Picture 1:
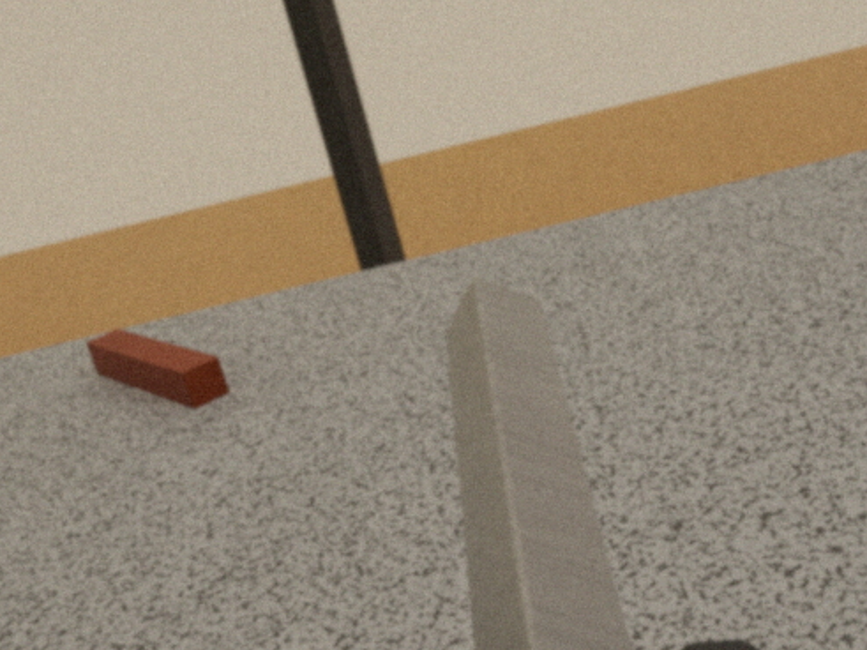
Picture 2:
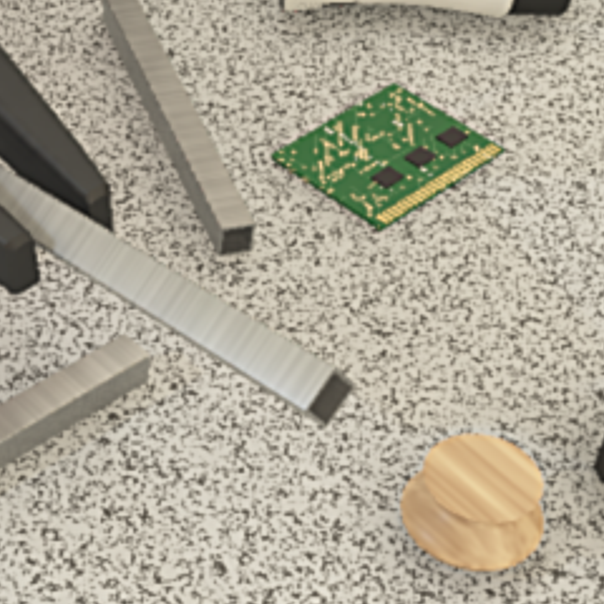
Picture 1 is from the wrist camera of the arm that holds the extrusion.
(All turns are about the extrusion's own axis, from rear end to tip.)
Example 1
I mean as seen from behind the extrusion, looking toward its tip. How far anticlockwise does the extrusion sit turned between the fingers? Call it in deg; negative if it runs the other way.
-29

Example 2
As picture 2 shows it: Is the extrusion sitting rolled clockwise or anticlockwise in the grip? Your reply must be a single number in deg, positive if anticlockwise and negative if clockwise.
+29
